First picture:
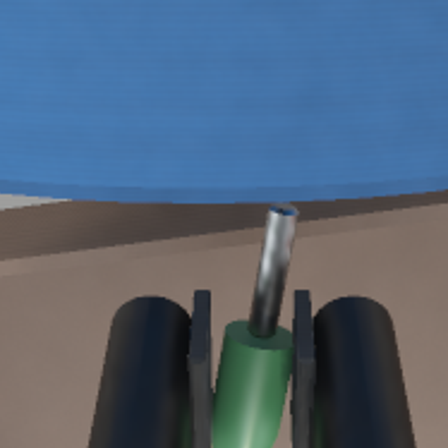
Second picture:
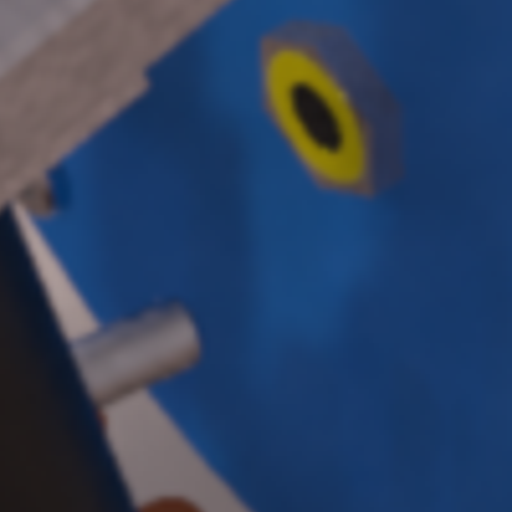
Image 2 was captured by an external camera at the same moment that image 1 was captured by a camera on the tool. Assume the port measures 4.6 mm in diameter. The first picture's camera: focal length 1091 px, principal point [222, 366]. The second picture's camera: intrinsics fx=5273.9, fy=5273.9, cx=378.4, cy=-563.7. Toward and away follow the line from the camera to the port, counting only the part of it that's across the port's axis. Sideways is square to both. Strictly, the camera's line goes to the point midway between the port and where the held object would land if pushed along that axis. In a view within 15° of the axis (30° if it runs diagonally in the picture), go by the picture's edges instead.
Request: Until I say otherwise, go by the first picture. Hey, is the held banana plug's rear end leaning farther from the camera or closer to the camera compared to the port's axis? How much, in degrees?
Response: 1 degree farther
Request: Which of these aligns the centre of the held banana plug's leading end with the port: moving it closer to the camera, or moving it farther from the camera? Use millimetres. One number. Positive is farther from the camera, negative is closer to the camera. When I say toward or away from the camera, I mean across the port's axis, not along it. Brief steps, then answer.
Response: The first picture: tip at [284, 206], port at [256, 117]
The second picture: tip at [191, 325], port at [316, 117]
Let g be the gap along the axis, d the offset away from the first picture's camera, and s the offset to the right in the first picture
s ≈ 3.6 mm
In the first picture it looks 11.1 mm out along the axis: 0.98 g - 0.18 d = 11.1
In the second picture it looks 6.1 mm across the axis (down is positive): 0.64 d + 0.77 s = 6.1
Solving: g = 12.3 mm, d = 5.2 mm
=> -5.2
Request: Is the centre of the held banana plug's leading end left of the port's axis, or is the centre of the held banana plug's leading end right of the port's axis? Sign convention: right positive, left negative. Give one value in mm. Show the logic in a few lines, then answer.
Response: Tip at [284, 206], port at [256, 117]
Gap along the axis ≈ 12.2 mm
Pushed straight in, it lands at [286, 109]
Its miss has a component of 29.8 px right
Scale that way ≈ 8.27 px/mm
Offset = 29.8 / 8.27 = 3.6 mm
=> 3.6
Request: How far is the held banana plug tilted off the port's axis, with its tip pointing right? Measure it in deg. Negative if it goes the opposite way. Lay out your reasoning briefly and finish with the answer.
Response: Tip at [284, 206]
30 mm back along its center line: [246, 413]
If it were straight, that would be at [281, 418]
The difference has a component of 35.3 px left
At about 7.22 px/mm, that's 35.3 / 7.22 = 4.9 mm
Its rear end leans asin(4.9 / 30) = 9° that way, so its tip points right
=> 9
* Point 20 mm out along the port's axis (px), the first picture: [255, 277]
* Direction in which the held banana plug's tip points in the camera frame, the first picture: [0.15, -0.90, -0.42]
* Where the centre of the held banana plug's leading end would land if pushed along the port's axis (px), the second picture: [362, 217]
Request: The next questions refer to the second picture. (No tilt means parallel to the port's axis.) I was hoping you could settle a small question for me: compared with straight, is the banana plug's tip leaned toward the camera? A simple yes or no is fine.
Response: Yes
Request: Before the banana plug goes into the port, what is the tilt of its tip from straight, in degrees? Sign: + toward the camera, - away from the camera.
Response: +7°
